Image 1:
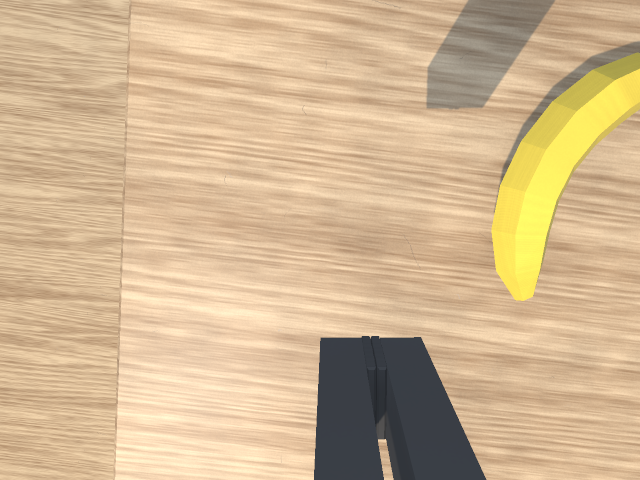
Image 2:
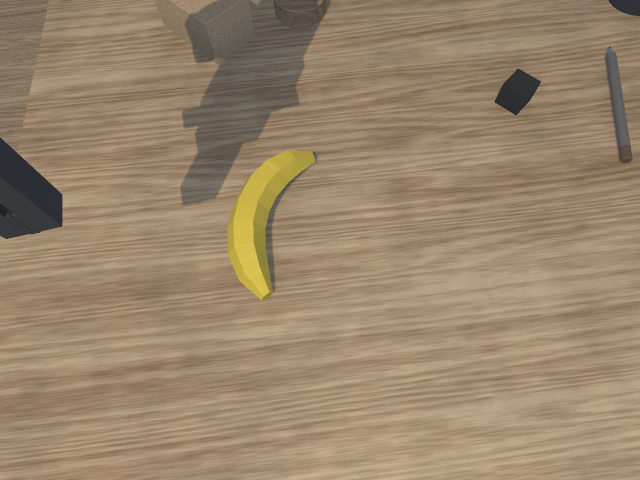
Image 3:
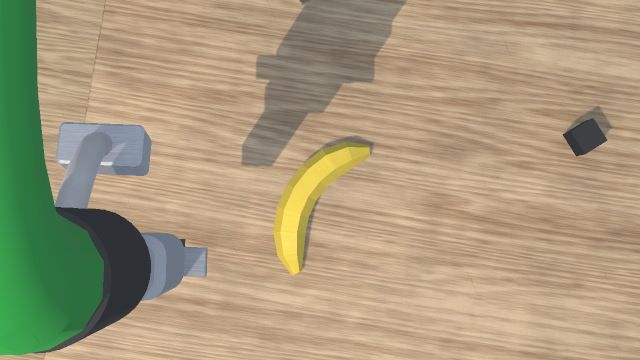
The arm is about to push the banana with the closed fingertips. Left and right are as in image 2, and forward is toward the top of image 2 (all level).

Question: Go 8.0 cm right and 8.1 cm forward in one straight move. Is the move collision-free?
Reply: Yes.
